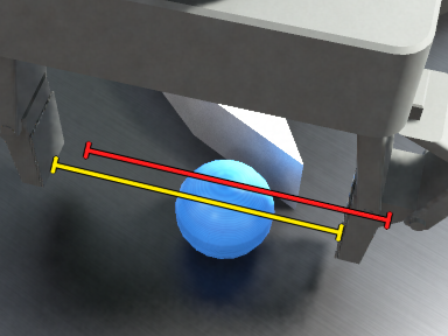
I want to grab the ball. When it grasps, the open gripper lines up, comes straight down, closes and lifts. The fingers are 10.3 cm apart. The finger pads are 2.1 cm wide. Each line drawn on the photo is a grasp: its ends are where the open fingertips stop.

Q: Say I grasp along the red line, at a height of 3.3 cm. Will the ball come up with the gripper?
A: No
